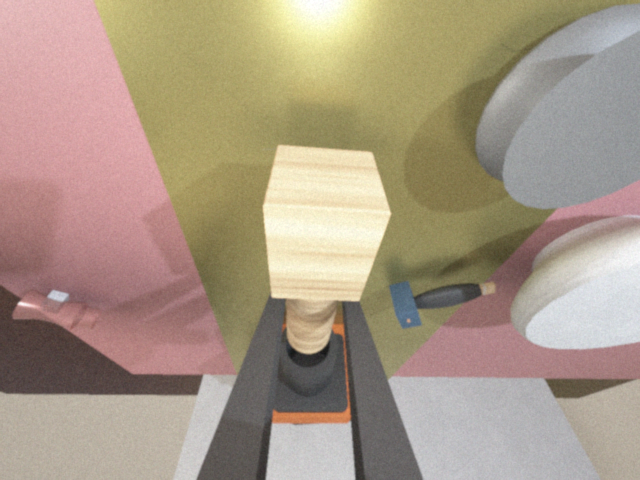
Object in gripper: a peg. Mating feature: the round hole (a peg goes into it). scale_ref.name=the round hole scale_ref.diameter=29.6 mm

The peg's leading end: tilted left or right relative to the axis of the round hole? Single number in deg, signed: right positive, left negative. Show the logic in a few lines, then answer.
Leading end at x=308, y=332
50 mm back along its center line: x=313, y=288
If it were straight, that would be at x=307, y=288
The difference has a component of 5.7 px right
At about 2.04 px/mm, that's 5.7 / 2.04 = 2.8 mm
Its tail end leans asin(2.8 / 50) = 3° that way, so its leading end points left
Final answer: -3
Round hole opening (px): x=308, y=343
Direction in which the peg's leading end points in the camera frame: [-0.08, 0.70, 0.71]
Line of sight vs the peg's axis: 24°
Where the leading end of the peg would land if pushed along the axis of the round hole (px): x=308, y=343
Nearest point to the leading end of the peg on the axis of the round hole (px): x=307, y=333
